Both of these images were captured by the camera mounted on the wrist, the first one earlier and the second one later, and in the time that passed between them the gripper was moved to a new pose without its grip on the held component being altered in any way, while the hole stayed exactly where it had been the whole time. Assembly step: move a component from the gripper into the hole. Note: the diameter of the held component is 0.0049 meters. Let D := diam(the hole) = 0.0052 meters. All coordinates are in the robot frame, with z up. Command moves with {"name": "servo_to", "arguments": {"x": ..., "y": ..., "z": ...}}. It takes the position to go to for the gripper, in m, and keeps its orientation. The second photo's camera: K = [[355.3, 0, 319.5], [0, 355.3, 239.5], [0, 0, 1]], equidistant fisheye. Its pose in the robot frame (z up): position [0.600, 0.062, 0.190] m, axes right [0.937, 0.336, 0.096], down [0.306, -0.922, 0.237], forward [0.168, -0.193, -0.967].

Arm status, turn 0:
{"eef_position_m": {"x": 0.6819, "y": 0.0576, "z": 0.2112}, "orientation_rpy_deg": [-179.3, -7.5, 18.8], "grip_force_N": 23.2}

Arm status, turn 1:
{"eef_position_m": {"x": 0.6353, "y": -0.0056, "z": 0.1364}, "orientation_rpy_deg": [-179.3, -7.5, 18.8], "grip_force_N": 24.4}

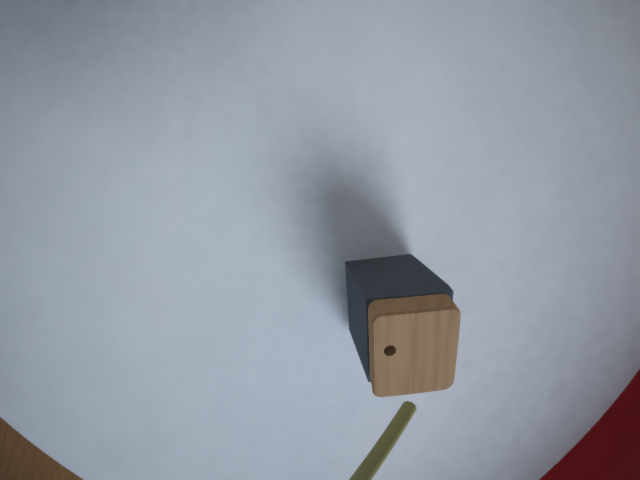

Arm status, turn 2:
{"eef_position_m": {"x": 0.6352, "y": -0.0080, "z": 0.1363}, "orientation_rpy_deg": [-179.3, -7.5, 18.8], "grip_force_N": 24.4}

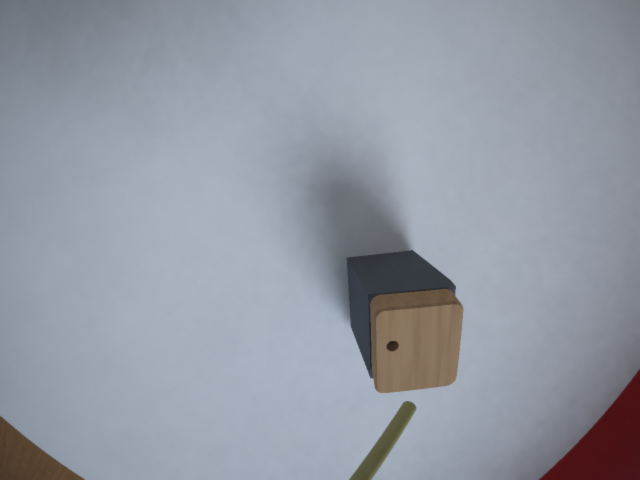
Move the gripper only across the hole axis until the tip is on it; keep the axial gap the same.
{"name": "servo_to", "arguments": {"x": 0.6356, "y": -0.0085, "z": 0.1363}}

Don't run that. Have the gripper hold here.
{"name": "servo_to", "arguments": {"x": 0.6352, "y": -0.0080, "z": 0.1363}}

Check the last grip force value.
24.4 N
